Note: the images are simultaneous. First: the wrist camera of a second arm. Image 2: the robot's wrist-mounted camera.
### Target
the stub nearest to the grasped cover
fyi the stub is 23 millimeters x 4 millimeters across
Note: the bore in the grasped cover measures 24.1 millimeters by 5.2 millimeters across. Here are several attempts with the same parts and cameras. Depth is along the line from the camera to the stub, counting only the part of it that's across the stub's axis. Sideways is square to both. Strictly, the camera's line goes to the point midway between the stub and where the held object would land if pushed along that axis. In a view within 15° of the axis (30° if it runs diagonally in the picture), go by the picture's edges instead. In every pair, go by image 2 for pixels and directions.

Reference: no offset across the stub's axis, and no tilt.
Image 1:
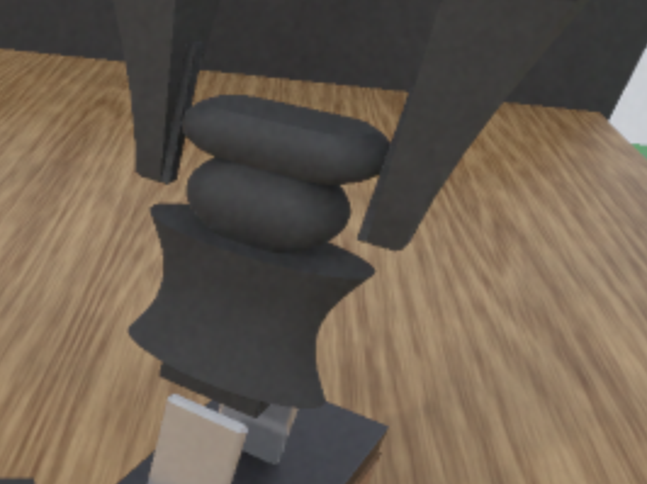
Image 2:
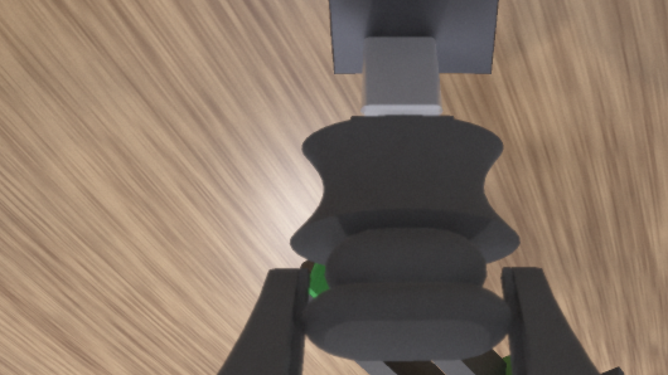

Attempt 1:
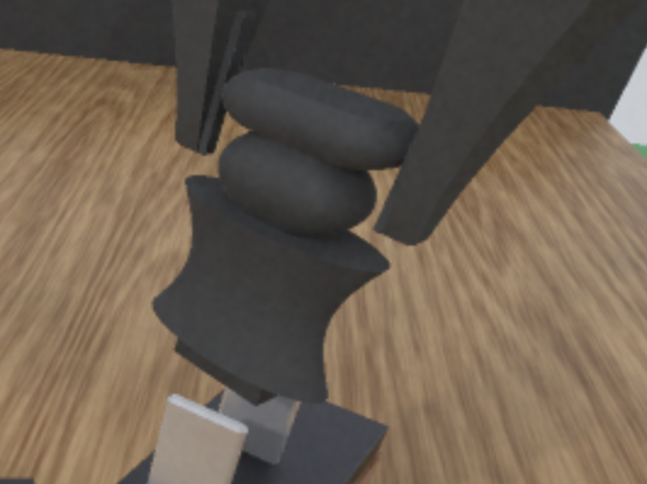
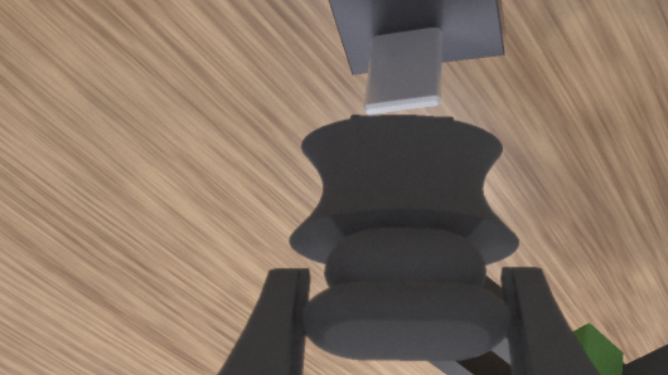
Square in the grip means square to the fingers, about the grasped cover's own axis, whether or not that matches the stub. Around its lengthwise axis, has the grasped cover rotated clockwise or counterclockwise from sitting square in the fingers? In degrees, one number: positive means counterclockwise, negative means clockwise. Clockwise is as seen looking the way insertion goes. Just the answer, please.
-2
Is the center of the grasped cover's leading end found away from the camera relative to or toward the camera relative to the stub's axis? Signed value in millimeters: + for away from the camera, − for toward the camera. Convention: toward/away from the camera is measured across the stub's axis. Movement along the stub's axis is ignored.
-2.0
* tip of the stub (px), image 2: (401, 107)
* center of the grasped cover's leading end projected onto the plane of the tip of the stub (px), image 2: (403, 102)

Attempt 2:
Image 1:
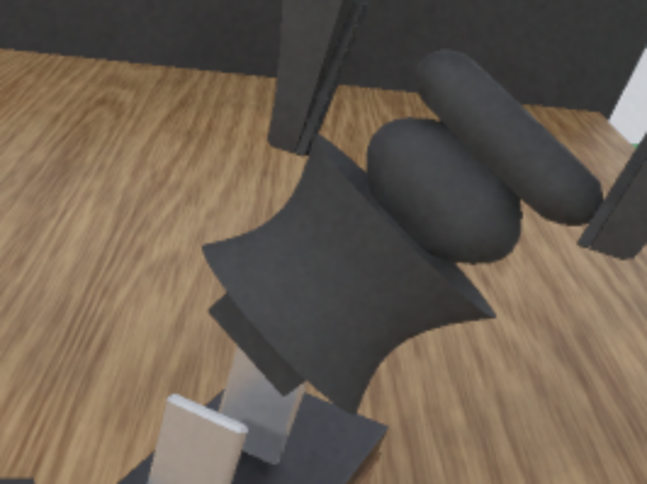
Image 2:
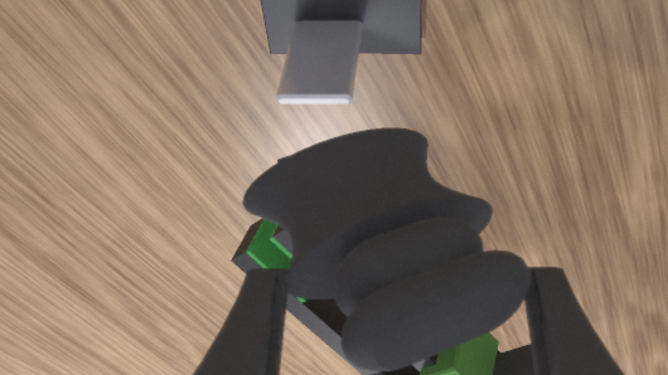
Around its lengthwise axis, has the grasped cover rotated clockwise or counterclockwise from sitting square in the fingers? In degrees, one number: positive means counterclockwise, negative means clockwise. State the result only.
3
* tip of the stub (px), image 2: (313, 101)
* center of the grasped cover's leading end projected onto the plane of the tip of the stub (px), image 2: (335, 102)

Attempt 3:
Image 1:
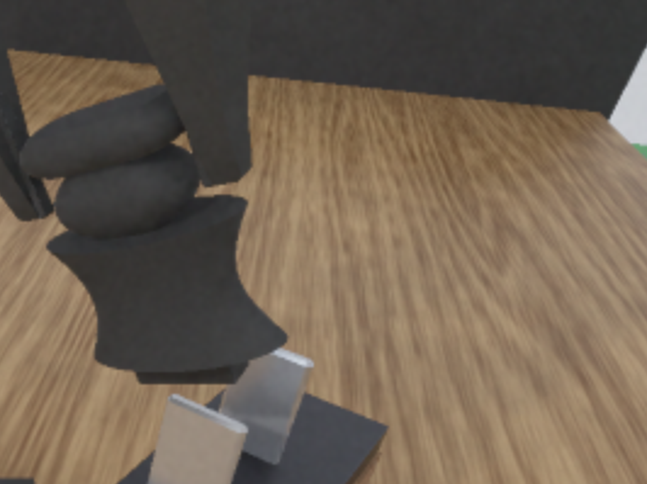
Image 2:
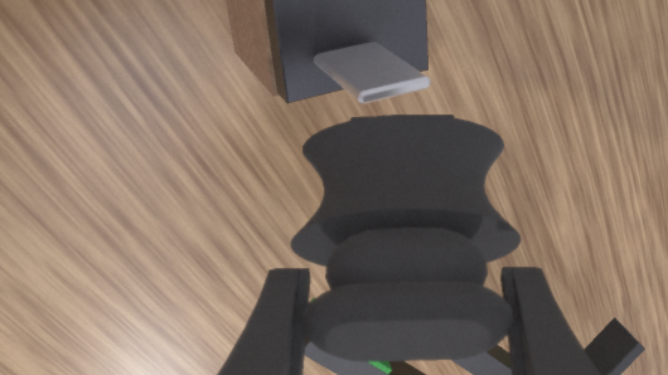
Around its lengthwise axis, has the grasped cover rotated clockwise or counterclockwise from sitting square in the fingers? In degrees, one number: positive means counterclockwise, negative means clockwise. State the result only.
2
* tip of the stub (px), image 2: (396, 91)
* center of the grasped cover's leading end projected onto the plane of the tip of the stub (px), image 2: (384, 111)

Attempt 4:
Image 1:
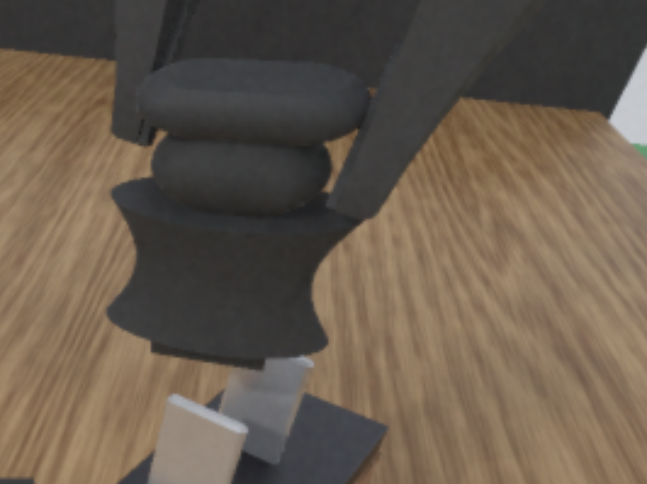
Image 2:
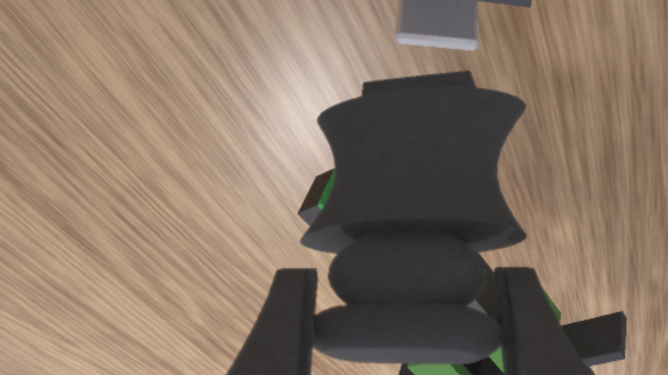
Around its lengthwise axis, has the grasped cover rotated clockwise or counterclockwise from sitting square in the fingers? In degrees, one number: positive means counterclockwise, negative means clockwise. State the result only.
17
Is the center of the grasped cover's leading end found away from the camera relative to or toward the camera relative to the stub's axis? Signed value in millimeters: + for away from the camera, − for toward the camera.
-0.3
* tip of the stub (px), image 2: (436, 44)
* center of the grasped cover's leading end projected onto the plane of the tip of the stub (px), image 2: (422, 42)
